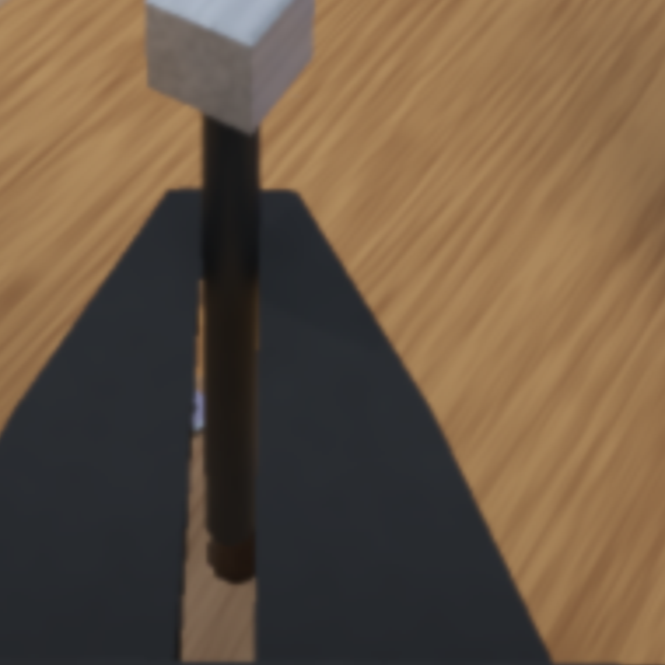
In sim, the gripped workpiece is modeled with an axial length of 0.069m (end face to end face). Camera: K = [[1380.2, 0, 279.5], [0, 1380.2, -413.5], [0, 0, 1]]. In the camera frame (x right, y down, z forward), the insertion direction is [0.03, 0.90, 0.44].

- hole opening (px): (237, 550)
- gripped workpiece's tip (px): (230, 521)
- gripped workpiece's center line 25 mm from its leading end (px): (230, 352)
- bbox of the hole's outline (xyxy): [207, 519, 267, 583]
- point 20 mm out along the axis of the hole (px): (229, 429)
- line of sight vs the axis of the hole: 29.1°
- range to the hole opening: 17.5 cm
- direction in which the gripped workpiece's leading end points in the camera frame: [-0.02, 0.92, 0.40]
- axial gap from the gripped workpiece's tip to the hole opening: 3.3 mm
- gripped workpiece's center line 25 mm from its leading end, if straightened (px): (219, 364)
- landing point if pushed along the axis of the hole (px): (231, 539)
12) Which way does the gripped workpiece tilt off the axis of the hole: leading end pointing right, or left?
left
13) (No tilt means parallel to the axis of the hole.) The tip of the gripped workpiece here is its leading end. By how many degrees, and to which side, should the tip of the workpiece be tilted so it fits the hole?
2.6° to the right
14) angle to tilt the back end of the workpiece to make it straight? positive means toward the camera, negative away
+2.6°
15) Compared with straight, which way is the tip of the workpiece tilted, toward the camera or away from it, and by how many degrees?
Toward the camera, 2.6°
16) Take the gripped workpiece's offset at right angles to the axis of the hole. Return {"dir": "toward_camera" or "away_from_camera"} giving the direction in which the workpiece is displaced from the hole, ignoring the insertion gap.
{"dir": "away_from_camera"}
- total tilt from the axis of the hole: 3.7°
